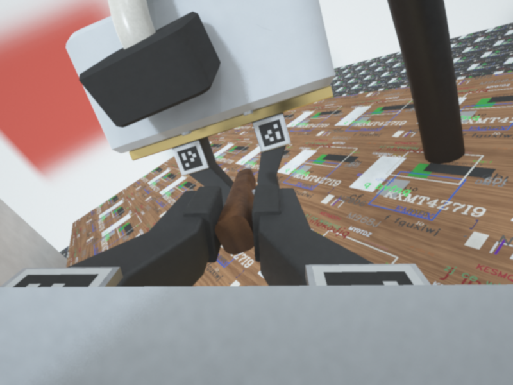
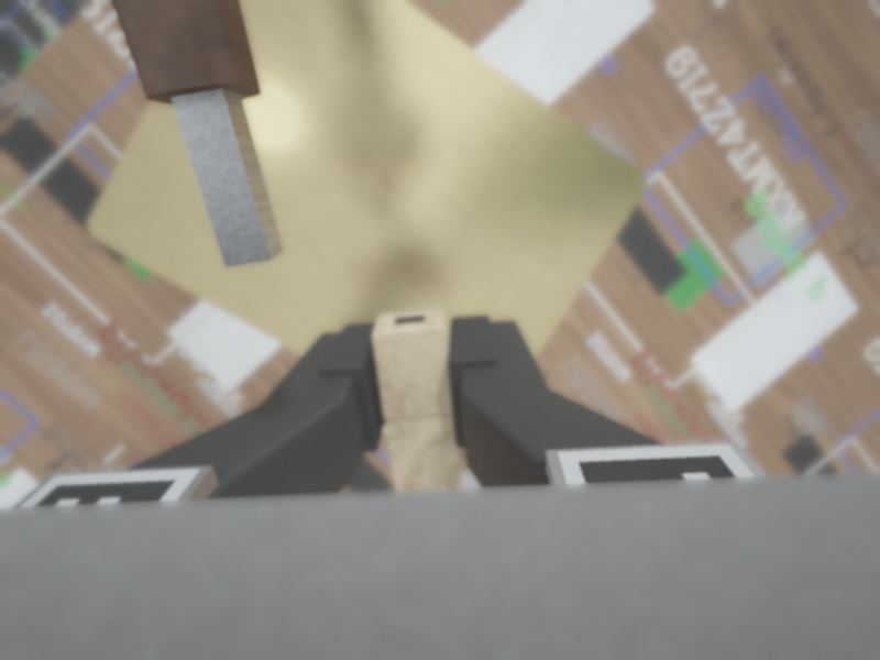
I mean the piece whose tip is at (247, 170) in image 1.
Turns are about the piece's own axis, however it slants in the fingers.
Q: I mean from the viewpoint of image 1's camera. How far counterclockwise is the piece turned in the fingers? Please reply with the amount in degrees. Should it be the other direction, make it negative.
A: 19.6

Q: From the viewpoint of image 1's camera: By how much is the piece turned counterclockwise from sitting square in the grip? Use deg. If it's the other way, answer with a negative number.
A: 19.6
